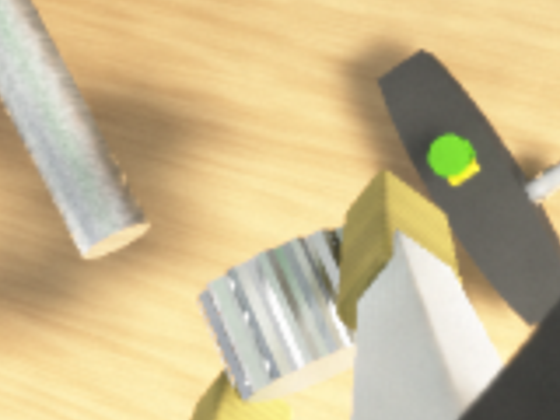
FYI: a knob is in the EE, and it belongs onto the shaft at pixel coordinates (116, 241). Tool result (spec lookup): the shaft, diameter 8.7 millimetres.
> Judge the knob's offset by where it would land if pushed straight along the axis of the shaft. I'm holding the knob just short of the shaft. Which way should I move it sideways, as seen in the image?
Left.
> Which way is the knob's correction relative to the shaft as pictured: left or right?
Left
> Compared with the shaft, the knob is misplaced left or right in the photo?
Right
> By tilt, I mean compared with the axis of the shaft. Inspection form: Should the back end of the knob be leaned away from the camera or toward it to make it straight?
The back end should be leaned 4° away from the camera.
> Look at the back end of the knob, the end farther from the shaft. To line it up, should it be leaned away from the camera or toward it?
Away
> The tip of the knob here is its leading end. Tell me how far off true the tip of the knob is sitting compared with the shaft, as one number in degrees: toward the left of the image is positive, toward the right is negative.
-4°
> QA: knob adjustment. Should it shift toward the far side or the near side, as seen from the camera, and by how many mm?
Far side, 5 mm
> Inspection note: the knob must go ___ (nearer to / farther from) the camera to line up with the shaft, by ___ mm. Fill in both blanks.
Farther from, 5 mm
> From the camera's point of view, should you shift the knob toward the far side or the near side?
The far side
